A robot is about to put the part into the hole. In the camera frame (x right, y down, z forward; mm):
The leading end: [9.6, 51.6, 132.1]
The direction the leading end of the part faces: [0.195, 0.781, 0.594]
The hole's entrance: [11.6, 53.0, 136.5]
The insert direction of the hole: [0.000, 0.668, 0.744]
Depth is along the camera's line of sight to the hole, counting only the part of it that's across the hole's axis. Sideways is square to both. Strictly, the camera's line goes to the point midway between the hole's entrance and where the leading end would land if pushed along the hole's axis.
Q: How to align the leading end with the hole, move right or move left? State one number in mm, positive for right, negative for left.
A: 1.5

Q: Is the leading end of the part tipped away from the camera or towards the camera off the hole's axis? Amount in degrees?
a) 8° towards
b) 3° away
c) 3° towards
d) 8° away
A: a

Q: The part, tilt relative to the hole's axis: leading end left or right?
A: Right

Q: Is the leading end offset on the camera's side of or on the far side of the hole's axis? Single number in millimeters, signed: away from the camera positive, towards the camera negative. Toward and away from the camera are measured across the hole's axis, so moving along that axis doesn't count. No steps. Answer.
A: -2.3
